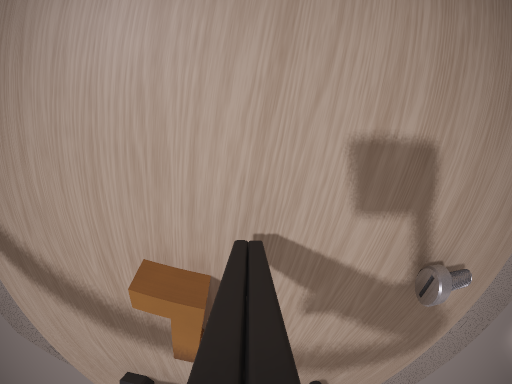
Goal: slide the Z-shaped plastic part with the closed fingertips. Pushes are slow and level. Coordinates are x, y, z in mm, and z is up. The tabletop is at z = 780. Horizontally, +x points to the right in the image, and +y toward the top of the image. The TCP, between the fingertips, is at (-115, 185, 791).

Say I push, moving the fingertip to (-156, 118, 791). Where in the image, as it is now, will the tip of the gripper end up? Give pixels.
(190, 320)

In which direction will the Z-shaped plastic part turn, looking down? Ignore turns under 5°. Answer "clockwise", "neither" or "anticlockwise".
anticlockwise

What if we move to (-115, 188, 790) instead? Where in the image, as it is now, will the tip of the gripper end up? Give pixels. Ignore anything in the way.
(248, 243)

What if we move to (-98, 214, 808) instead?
(293, 218)
